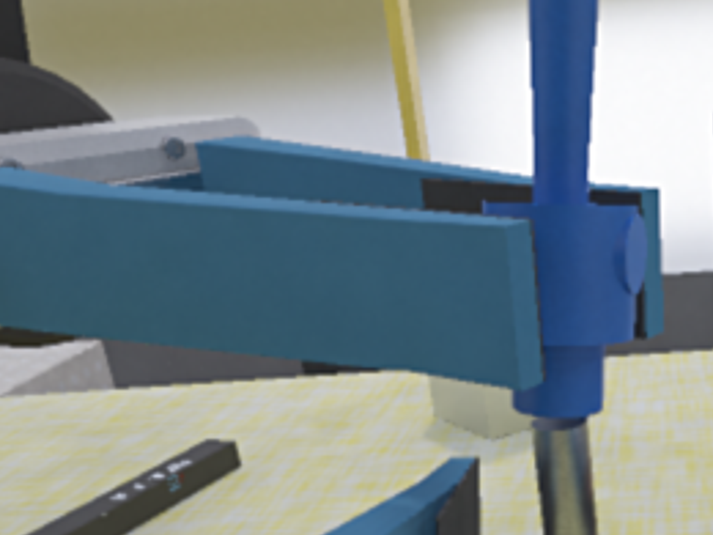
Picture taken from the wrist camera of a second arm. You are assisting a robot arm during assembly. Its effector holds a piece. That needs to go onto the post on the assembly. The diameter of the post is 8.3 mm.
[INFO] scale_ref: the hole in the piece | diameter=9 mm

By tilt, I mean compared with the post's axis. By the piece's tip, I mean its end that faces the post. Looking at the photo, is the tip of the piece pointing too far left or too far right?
It's pointing too far left.
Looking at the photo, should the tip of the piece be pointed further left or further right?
It should be pointed further right.
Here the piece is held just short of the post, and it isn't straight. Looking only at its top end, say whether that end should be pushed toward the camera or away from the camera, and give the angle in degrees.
Toward the camera, 7°
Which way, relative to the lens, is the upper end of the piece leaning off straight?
Away from the lens
